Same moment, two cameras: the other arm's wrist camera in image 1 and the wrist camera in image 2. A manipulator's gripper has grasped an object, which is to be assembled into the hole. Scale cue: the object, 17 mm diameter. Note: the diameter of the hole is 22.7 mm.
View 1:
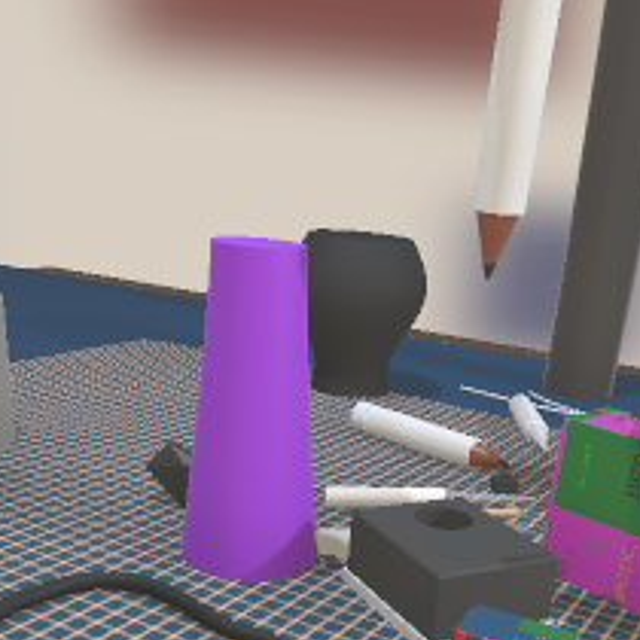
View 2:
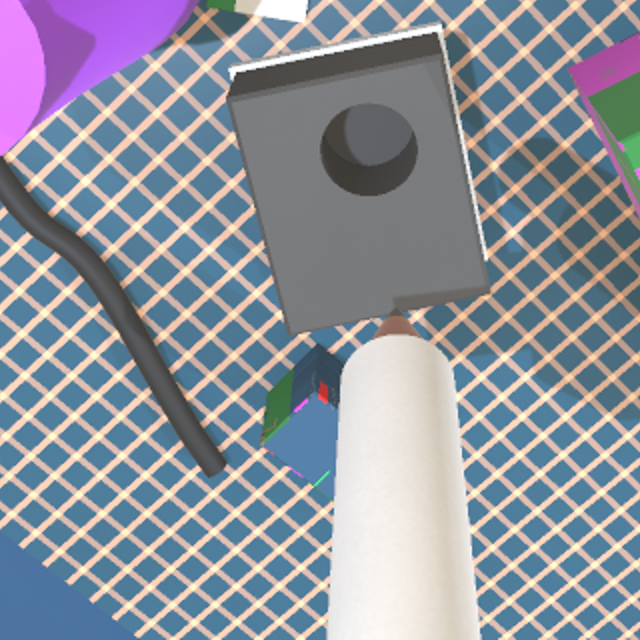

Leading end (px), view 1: (487, 278)
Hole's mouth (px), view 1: (443, 518)
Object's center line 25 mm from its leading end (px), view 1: (500, 198)
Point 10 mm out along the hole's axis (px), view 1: (447, 493)
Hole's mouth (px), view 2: (369, 150)
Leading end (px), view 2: (396, 312)
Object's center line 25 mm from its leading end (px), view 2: (398, 397)
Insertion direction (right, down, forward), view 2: [-0.08, -0.31, 0.95]
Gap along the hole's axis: 87.0 mm
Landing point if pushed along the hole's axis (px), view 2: (384, 154)
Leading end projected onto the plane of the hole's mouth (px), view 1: (453, 518)

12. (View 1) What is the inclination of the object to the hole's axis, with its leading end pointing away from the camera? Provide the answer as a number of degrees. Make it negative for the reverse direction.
+5

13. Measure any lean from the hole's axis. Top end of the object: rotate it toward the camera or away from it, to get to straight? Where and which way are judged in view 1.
Away

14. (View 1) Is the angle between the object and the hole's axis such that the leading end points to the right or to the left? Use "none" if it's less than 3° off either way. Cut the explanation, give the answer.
none

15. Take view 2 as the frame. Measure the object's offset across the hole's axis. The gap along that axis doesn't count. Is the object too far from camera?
Yes

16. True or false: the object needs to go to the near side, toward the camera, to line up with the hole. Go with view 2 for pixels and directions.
True

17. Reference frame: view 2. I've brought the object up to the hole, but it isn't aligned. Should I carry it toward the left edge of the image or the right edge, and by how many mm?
The left edge, 3.6 mm

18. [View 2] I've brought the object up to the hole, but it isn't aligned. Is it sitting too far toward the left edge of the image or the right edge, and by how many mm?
The right edge, 3.6 mm
